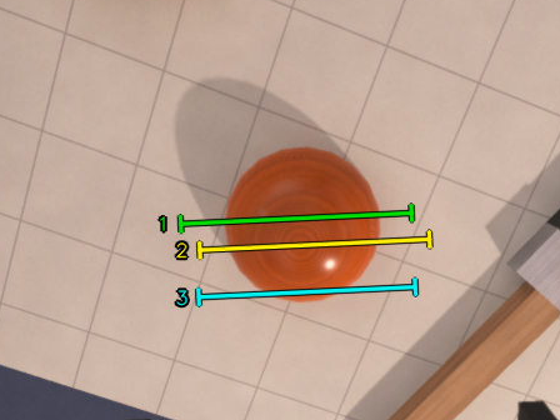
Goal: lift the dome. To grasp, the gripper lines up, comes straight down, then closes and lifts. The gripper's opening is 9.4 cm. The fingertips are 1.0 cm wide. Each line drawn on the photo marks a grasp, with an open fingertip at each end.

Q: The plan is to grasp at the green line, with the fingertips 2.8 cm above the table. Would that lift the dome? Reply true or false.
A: false
